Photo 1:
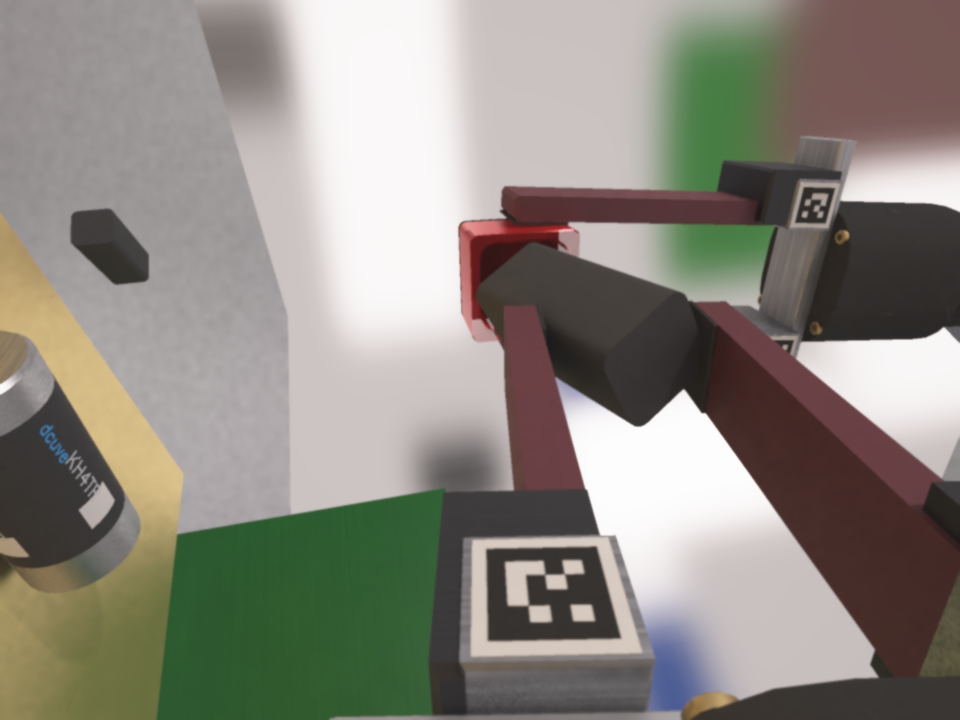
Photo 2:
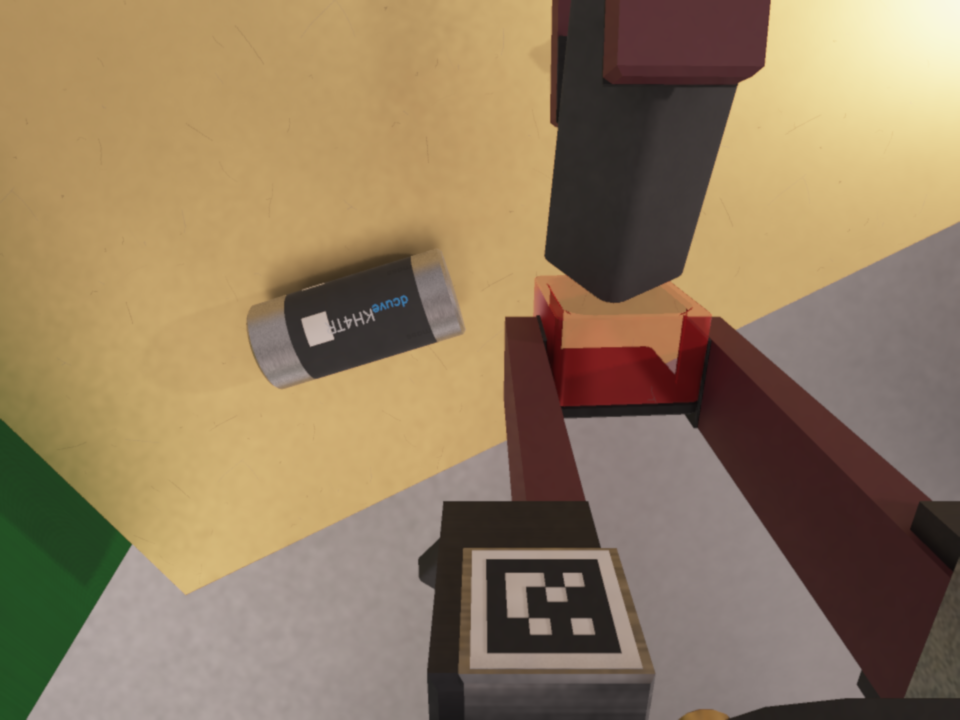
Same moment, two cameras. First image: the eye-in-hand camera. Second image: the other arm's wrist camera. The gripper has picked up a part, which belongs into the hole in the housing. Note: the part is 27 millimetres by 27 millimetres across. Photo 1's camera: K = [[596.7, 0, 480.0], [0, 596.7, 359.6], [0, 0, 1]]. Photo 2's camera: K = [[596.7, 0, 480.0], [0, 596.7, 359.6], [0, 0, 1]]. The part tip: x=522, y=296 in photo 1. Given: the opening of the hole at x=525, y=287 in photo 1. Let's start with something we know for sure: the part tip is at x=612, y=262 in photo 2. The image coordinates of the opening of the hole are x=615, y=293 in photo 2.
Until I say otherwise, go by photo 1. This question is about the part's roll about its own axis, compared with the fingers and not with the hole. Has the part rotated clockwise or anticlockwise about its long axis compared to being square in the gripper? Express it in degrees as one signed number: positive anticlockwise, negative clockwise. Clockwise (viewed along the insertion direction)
30
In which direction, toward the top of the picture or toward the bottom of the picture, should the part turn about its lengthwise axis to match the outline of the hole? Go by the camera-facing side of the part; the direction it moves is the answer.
Up
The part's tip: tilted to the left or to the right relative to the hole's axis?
Left
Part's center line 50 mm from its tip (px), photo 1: x=631, y=349
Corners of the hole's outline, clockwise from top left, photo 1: x=480, y=245, x=570, y=239, x=567, y=326, x=482, y=333
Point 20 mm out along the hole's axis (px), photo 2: x=623, y=212
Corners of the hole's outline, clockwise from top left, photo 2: x=546, y=278, x=653, y=276, x=696, y=311, x=569, y=314
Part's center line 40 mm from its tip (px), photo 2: x=645, y=97
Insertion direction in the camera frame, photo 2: [0.00, 0.92, 0.40]
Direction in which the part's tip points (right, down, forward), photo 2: [-0.02, 0.74, 0.67]
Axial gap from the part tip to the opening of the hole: 7 mm
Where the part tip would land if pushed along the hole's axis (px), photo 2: x=610, y=290
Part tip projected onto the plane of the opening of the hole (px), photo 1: x=517, y=289
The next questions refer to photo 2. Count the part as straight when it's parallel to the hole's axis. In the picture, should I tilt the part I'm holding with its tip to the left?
No
